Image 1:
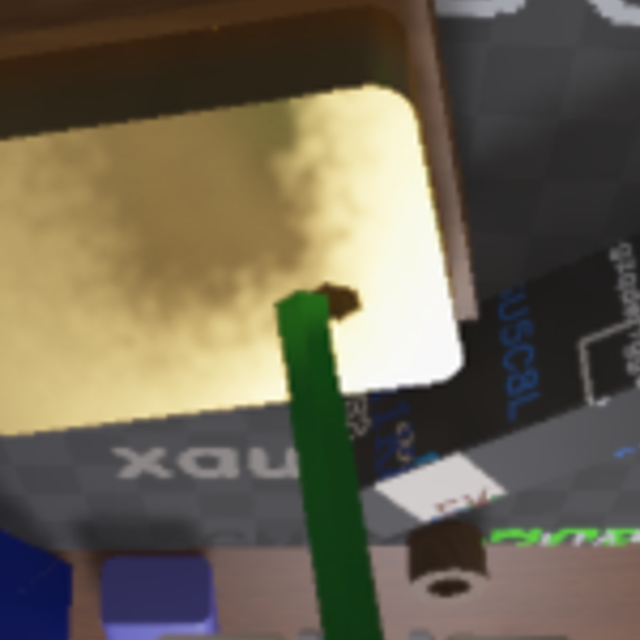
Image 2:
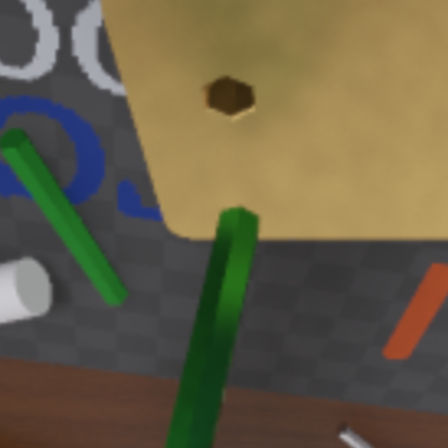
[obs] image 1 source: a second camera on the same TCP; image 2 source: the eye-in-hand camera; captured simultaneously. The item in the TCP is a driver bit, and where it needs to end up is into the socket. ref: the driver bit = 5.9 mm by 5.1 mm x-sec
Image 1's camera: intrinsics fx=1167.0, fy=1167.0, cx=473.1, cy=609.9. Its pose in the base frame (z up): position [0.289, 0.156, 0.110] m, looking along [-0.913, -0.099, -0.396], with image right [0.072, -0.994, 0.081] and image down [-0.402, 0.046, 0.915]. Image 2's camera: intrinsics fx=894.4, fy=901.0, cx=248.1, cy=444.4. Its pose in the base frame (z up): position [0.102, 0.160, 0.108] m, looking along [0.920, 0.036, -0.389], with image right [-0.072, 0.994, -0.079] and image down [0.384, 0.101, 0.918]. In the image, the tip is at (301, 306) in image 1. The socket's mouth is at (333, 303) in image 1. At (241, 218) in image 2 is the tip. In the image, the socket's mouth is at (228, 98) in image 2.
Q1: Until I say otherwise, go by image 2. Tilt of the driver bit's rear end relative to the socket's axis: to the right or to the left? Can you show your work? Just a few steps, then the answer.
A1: Tip at (241, 218)
30 mm back along its center line: (192, 431)
If it were straight, that would be at (219, 434)
The difference has a component of 26.8 px to the left
At about 8.7 px/mm, that's 26.8 / 8.7 = 3.1 mm
Its rear end leans asin(3.1 / 30) = 6° that way, so its tip points to the right
So: left

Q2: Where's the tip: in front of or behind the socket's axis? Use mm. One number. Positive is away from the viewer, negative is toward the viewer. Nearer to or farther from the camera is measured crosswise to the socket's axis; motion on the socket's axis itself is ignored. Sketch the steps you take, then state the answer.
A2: Image 2: tip at (241, 218), socket at (228, 98)
Image 1: tip at (301, 306), socket at (333, 303)
Let g be the gap along the axis, d the offset away from image 2's camera, and s the offset to the right in image 2
s ≈ 3.1 mm
In image 2 it looks 13.9 mm out along the axis: 0.72 g + 0.69 d - 0.01 s = 13.9
In image 1 it looks 0.2 mm out along the axis: 0.78 g - 0.62 d = 0.2
Solving: g = 8.9 mm, d = 10.9 mm
So: +10.9

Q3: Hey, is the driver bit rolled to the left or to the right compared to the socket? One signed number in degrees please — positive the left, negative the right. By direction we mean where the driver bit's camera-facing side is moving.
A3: -7
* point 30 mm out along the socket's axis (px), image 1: (343, 550)
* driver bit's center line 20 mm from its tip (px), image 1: (329, 483)
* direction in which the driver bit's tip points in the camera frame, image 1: [-0.18, -0.90, 0.39]
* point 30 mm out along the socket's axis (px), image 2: (204, 314)
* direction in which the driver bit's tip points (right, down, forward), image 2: [0.18, -0.91, 0.38]
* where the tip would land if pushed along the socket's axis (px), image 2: (246, 162)
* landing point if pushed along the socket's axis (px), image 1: (299, 233)

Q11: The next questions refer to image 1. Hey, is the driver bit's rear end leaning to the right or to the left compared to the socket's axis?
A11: right

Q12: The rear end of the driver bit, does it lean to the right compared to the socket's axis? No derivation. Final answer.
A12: yes

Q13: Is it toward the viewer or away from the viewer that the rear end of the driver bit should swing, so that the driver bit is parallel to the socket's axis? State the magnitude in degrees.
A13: 1° away

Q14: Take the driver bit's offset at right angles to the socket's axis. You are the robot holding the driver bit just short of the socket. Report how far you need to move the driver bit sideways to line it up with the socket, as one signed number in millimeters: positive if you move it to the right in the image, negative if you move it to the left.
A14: +3.2 mm

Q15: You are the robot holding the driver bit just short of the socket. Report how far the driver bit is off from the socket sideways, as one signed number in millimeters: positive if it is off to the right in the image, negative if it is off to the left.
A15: -3.2 mm
